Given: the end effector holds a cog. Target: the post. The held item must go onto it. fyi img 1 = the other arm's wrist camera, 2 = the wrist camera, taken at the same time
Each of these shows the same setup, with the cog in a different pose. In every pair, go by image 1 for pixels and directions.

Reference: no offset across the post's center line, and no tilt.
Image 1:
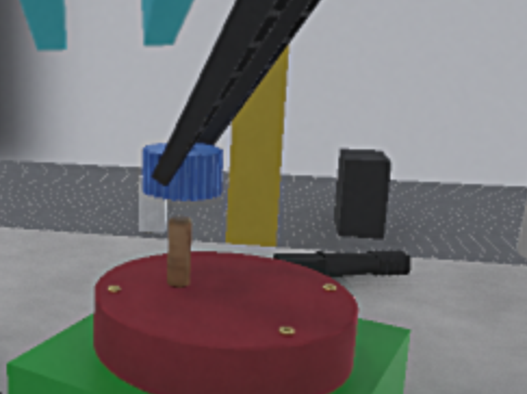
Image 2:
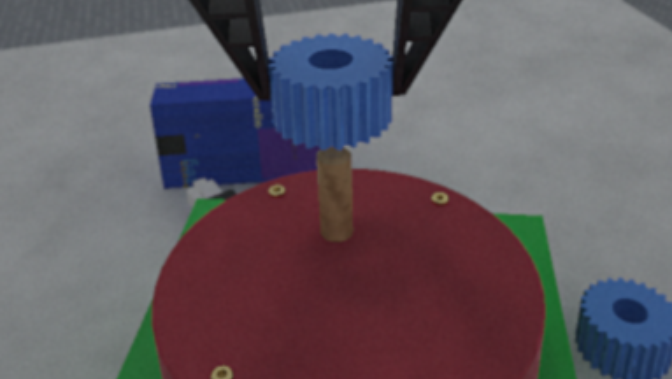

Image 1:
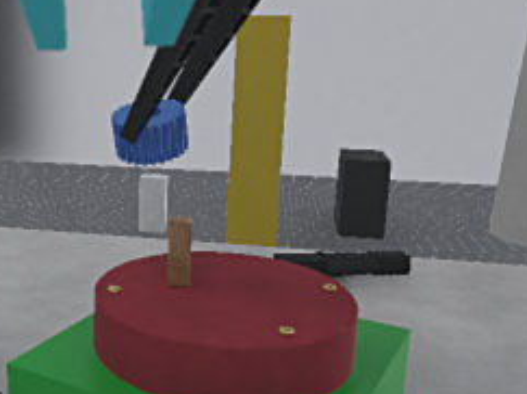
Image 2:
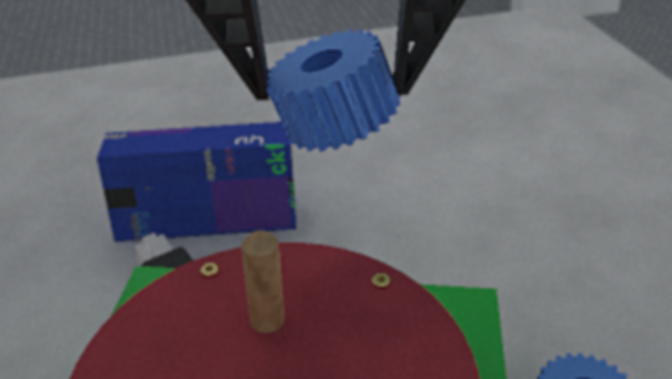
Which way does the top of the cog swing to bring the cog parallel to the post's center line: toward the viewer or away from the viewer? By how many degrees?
away, 17°

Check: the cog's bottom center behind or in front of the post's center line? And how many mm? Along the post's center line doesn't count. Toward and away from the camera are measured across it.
behind, 27 mm

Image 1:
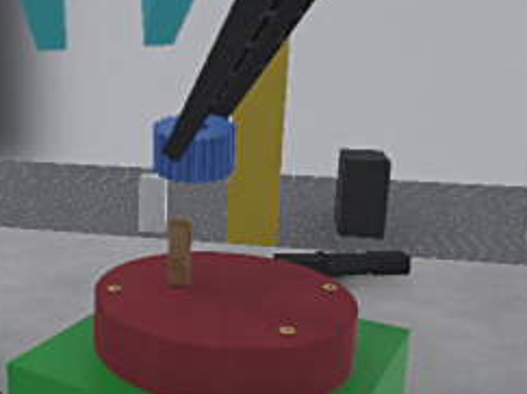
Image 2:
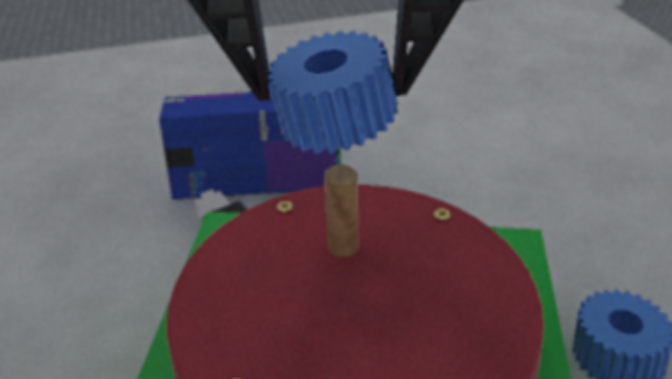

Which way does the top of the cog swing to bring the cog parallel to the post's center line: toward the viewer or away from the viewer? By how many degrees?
away, 11°

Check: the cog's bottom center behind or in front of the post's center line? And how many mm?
in front, 1 mm
